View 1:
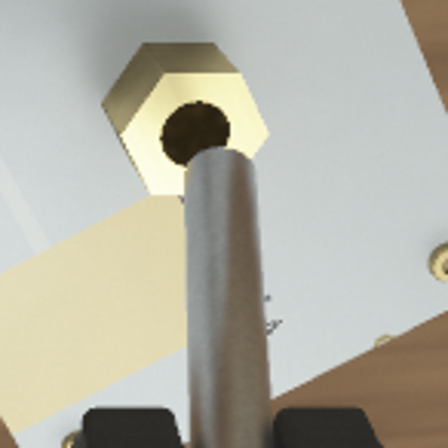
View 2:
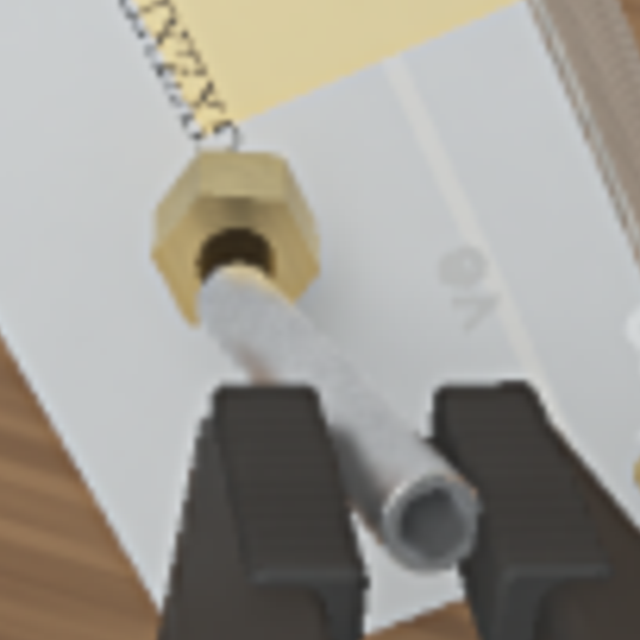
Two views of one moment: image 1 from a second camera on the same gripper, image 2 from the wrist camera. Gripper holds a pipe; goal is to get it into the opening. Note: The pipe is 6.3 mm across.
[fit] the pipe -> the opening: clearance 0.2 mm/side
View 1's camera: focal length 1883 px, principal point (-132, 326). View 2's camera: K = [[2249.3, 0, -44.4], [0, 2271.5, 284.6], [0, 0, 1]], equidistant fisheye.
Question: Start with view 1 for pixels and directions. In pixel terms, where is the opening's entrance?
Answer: (195, 134)

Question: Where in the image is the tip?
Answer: (220, 176)

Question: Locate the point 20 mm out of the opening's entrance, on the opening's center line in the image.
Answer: (258, 220)

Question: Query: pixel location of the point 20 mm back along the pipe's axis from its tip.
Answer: (226, 319)

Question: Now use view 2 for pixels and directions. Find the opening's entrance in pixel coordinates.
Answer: (236, 264)

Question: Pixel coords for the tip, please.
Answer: (235, 303)

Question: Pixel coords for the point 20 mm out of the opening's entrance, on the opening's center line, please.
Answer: (237, 391)

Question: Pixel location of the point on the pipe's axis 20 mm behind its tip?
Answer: (303, 378)

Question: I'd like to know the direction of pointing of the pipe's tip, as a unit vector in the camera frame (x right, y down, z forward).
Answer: [-0.12, -0.25, 0.96]

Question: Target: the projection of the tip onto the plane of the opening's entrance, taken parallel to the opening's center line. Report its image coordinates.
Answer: (235, 255)

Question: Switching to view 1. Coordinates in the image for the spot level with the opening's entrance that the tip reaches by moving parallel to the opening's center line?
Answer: (195, 143)

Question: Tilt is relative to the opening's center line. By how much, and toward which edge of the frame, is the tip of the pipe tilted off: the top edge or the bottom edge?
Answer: 13° toward the top edge

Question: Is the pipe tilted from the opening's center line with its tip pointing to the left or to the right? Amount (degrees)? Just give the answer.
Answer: 13 degrees right

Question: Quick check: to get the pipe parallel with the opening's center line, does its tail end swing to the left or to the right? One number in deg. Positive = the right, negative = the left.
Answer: 13

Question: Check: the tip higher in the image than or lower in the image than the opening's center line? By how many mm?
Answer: 0.8 mm lower

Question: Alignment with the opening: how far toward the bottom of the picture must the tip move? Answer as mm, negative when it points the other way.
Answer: -0.8

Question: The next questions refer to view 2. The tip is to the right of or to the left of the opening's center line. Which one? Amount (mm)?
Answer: 0.1 mm left

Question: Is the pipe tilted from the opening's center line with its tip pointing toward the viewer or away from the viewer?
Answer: Away
